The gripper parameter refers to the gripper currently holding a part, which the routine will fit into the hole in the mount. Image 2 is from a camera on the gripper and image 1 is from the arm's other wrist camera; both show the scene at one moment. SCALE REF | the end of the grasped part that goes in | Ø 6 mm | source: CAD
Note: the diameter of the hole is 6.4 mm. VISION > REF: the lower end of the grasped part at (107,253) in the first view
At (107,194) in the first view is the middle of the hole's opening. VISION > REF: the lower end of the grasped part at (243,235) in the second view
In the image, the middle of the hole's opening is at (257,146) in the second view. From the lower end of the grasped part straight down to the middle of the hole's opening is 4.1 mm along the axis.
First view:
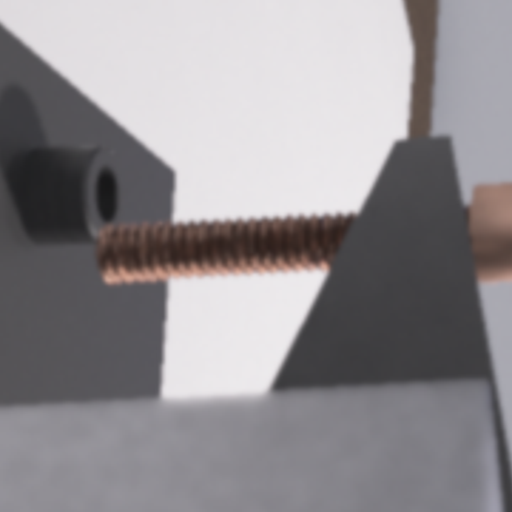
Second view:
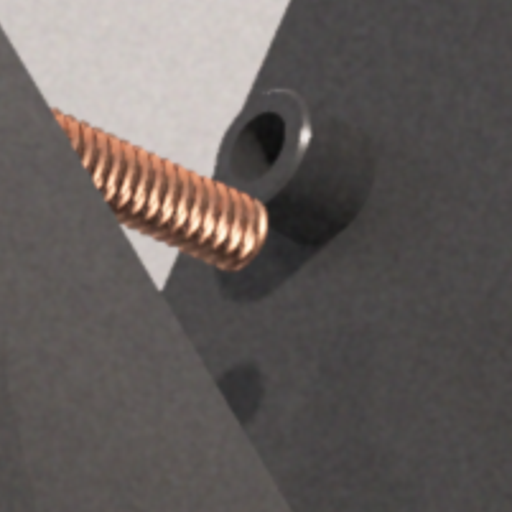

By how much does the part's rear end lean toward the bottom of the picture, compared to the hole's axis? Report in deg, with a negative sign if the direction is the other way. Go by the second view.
+3

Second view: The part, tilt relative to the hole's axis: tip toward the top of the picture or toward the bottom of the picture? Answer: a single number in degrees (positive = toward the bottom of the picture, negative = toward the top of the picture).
-3

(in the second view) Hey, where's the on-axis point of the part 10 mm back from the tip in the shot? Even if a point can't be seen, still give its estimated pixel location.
(138,189)

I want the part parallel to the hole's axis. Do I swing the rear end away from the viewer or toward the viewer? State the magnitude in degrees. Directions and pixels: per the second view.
0 degrees

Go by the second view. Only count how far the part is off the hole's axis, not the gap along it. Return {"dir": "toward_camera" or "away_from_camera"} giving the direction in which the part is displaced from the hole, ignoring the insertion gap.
{"dir": "toward_camera"}

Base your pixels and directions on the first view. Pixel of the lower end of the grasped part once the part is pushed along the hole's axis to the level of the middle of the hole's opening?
(69,254)

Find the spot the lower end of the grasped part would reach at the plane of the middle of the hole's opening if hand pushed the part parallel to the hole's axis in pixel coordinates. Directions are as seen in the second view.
(282,256)

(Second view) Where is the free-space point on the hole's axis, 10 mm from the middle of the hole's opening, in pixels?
(164,95)

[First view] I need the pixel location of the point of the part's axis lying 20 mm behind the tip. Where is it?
(299,243)

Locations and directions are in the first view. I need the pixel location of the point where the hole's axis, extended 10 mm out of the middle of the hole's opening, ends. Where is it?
(195,191)

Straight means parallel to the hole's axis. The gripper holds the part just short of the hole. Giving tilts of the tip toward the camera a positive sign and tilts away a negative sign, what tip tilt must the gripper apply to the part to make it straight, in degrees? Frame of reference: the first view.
+3°

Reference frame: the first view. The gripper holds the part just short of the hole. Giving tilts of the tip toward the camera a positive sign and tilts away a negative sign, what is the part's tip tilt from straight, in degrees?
-3°
